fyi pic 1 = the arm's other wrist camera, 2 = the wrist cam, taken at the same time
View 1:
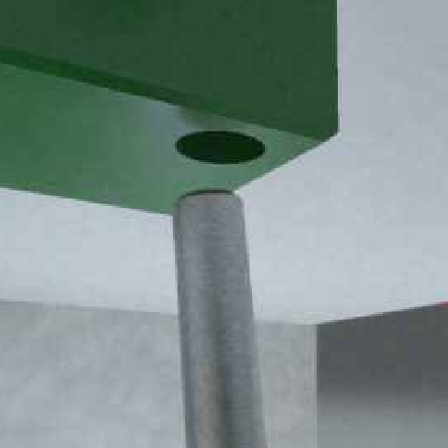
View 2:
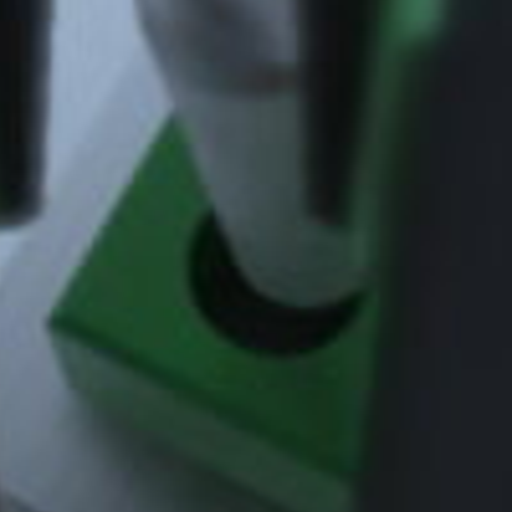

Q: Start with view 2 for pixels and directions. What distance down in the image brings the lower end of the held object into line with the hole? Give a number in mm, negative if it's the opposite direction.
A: 1
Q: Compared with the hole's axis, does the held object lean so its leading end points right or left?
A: Right
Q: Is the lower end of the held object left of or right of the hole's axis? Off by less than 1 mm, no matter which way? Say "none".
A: Right
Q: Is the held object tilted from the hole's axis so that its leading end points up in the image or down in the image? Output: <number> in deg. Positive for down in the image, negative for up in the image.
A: 0
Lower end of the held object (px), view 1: [206, 197]
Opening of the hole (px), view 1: [220, 148]
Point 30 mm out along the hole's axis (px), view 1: [212, 322]
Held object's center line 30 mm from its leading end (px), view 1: [221, 379]
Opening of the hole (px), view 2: [279, 266]
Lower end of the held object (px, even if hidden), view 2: [308, 236]
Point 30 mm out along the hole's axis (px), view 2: [302, 175]
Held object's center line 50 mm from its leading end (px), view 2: [260, 32]
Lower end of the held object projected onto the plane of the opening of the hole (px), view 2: [301, 260]
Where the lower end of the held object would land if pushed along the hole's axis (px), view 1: [209, 149]
